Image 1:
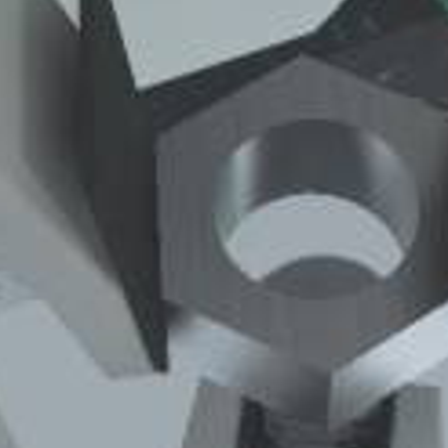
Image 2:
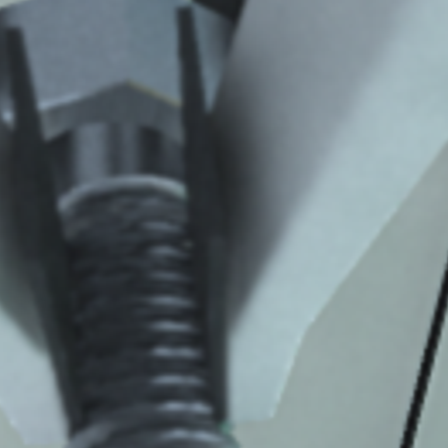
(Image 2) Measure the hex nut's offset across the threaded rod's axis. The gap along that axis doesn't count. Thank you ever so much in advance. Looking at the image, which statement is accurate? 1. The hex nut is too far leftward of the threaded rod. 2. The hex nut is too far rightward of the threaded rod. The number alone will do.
1
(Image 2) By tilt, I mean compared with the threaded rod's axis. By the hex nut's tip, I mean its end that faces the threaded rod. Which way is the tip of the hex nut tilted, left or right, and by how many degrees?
Left, 3.6 degrees
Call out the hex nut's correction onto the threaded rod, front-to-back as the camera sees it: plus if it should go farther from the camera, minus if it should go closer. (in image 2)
-2 mm
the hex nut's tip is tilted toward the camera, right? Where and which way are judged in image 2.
yes
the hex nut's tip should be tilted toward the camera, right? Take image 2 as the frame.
no
